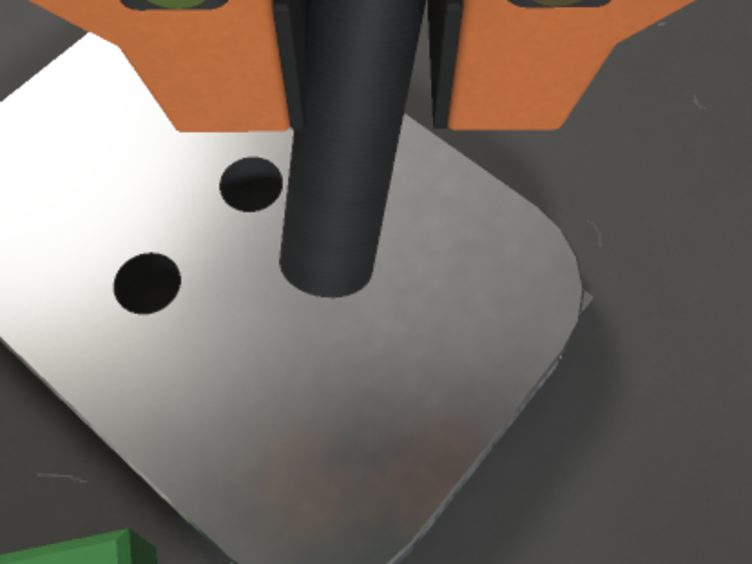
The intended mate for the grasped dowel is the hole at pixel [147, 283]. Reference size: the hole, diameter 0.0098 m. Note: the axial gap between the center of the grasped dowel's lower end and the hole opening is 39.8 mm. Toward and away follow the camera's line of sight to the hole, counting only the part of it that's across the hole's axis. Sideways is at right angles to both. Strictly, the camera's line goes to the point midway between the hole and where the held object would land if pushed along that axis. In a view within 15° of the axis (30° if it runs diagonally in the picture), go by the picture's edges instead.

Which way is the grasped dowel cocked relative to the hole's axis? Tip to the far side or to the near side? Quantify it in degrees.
Near side, 19 deg
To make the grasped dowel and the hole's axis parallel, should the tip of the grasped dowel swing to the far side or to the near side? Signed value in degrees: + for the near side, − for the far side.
-19
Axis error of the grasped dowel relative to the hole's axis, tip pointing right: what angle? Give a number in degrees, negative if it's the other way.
-17
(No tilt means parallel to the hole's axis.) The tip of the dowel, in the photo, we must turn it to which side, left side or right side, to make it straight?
right
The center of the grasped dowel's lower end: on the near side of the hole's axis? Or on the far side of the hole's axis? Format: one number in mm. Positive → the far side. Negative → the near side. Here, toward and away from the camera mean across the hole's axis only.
-24.8
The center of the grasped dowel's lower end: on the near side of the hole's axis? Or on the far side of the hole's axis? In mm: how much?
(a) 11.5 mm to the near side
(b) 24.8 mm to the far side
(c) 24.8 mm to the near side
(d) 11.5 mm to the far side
c
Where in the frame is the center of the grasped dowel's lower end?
[326, 264]
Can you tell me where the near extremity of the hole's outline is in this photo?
[156, 312]
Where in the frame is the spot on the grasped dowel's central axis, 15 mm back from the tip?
[345, 142]
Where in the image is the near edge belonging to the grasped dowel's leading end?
[346, 296]
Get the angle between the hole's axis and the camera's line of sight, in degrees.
27 deg
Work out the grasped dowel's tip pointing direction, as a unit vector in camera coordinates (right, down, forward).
[-0.15, 0.78, 0.61]
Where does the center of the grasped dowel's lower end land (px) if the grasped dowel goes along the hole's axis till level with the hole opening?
[339, 383]
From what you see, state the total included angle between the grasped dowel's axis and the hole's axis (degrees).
25 deg
